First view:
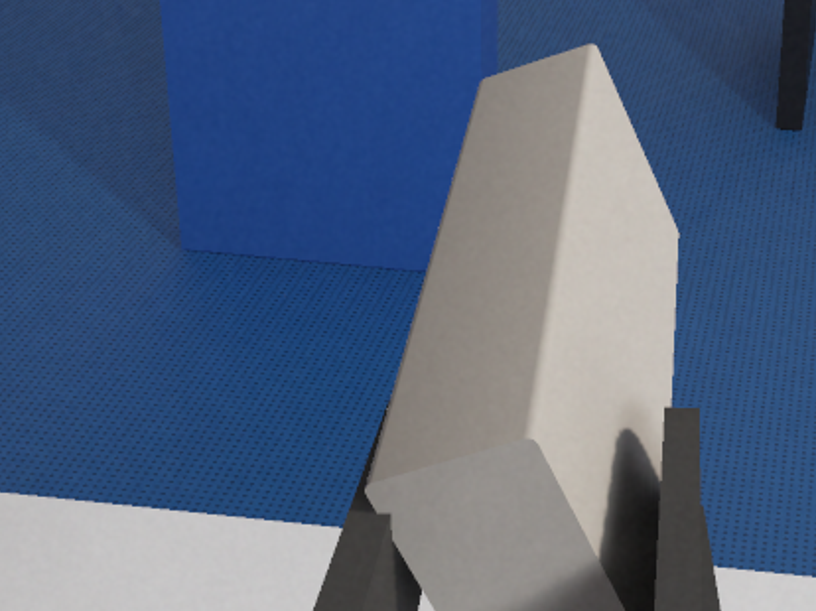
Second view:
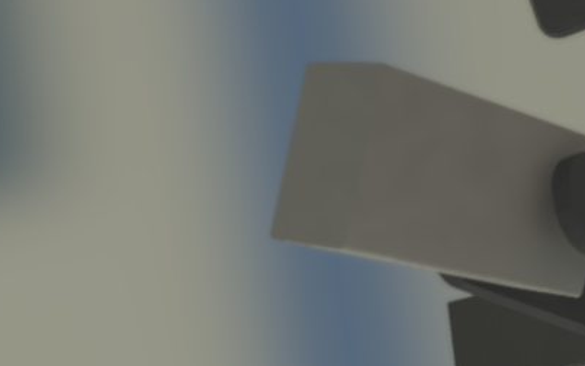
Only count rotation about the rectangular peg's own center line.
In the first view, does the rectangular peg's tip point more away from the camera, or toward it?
Away
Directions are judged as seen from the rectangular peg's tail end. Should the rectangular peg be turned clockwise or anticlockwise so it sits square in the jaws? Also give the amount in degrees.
22.7 degrees clockwise
